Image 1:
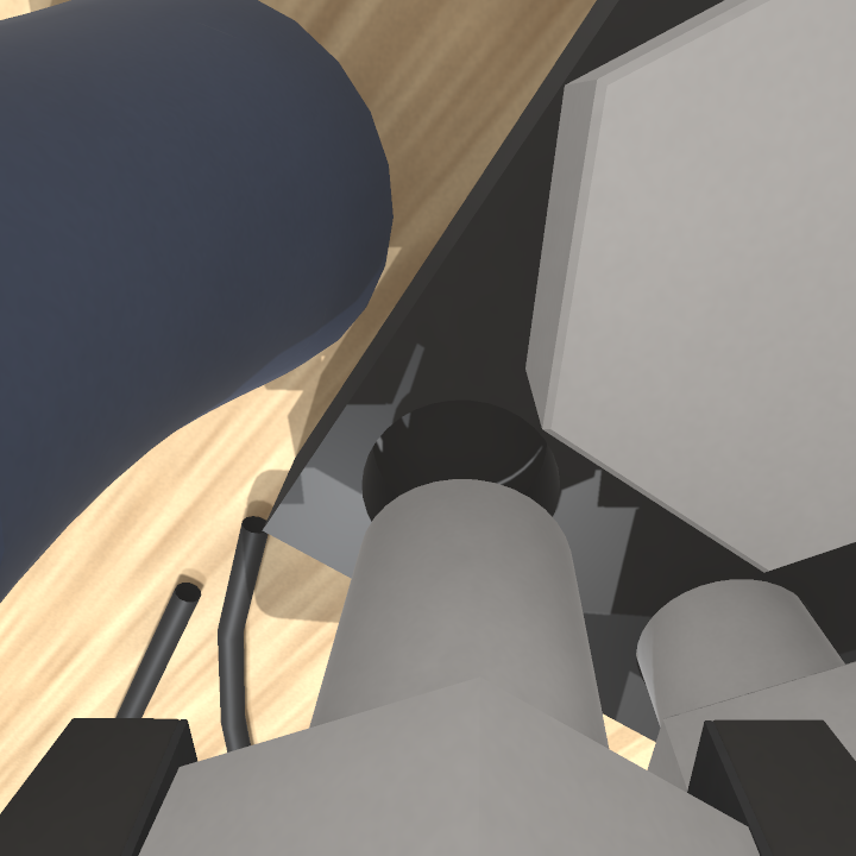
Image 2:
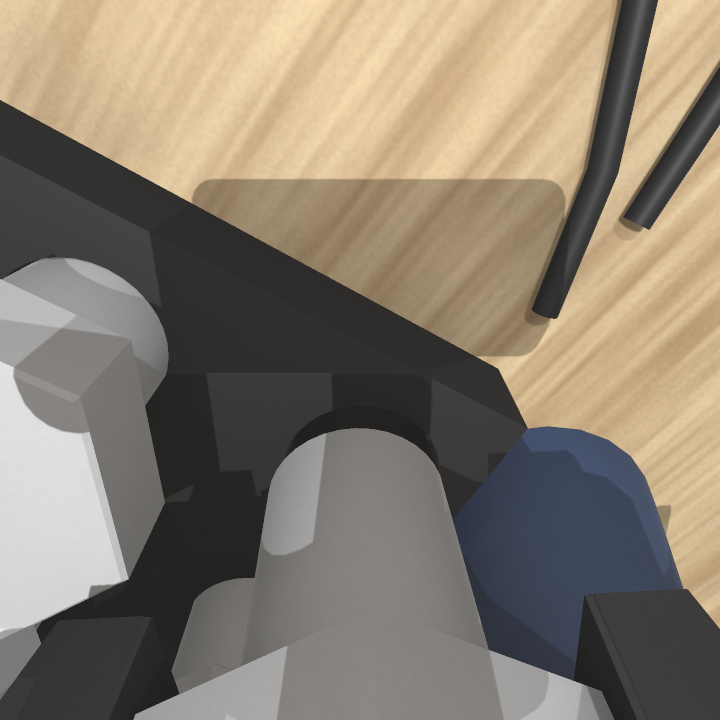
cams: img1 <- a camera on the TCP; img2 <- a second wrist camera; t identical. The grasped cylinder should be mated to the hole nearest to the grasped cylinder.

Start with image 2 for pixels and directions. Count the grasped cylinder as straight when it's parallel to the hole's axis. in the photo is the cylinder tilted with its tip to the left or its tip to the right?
left
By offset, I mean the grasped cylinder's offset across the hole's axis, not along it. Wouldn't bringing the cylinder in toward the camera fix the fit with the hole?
No
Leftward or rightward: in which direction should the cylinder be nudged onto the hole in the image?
Rightward
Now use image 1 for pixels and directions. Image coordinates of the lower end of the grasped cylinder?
(464, 571)
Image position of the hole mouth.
(460, 490)
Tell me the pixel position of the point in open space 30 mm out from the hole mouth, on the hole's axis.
(463, 654)
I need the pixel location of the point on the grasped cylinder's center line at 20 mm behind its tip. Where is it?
(458, 703)
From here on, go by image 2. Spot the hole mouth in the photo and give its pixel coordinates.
(361, 473)
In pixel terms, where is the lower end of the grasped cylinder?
(356, 502)
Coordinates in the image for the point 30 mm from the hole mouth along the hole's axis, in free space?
(362, 623)
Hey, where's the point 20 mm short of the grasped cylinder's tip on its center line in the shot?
(362, 616)
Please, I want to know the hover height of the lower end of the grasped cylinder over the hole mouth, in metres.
0.0123
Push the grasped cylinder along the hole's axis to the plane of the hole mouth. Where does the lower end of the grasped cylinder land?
(357, 454)
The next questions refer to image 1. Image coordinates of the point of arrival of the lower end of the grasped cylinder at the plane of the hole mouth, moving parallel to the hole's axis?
(463, 515)
